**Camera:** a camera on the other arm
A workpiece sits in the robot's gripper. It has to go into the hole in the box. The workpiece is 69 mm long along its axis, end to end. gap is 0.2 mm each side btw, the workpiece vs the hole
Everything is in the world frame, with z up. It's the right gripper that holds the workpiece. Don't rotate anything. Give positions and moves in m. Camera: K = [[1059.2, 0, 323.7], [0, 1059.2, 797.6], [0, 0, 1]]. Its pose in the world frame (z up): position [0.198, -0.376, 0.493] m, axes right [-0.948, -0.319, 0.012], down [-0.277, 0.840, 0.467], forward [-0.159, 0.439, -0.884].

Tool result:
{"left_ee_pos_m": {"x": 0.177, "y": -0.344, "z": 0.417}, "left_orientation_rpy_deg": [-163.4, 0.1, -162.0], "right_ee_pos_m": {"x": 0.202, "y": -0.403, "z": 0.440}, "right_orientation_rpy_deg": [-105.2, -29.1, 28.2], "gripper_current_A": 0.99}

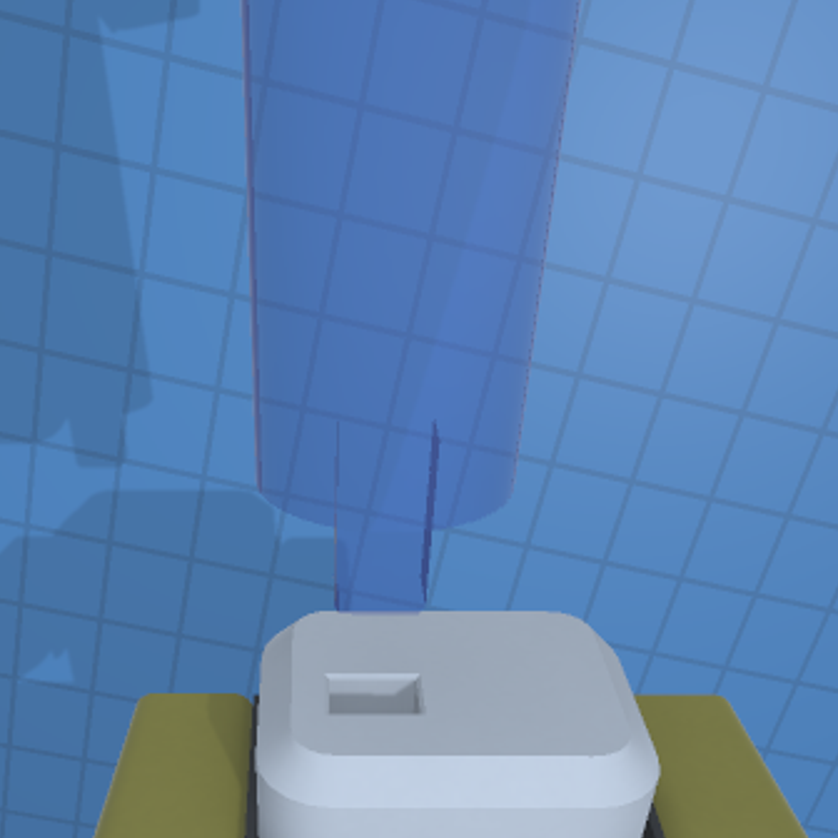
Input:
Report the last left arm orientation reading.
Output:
[-163.4, 0.1, -162.0]
